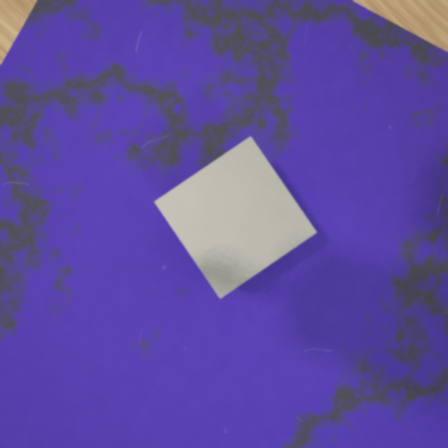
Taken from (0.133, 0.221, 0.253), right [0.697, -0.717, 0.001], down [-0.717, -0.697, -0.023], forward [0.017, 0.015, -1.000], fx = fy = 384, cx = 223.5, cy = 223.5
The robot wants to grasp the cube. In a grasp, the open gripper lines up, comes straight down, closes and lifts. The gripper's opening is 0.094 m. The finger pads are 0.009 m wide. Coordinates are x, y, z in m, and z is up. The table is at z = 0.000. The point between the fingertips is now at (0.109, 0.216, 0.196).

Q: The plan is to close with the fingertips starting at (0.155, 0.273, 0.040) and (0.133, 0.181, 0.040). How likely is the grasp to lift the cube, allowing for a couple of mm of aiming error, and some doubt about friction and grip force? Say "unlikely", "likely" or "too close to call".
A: likely
